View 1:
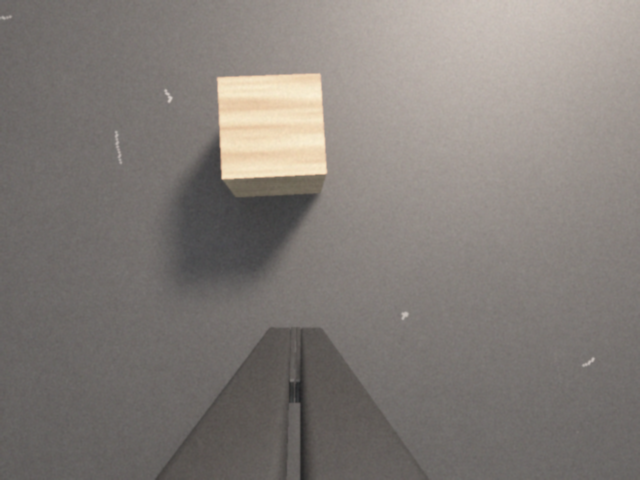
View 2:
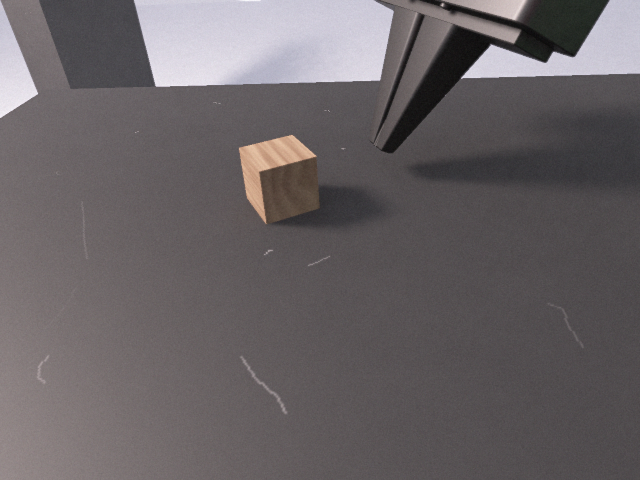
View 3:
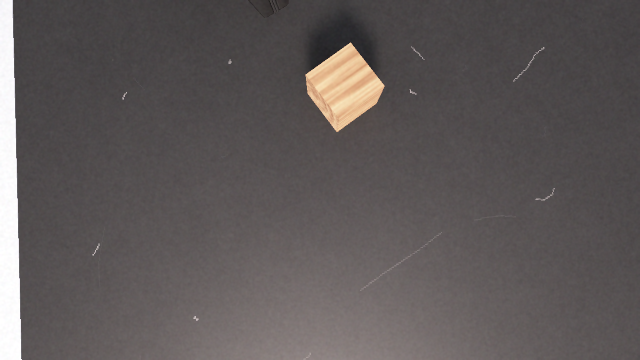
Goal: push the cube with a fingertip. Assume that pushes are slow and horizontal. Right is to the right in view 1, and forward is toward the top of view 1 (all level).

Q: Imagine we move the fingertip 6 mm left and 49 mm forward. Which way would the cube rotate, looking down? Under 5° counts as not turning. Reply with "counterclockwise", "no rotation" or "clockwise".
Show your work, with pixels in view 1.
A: The push goes from (295, 337) to (277, 172).
In view 1, it goes mostly up.
The center of mass is at (274, 140).
The push's line passes through the center of mass.
Pushing up, through the center of mass, slides it with almost no turn.
Answer: no rotation
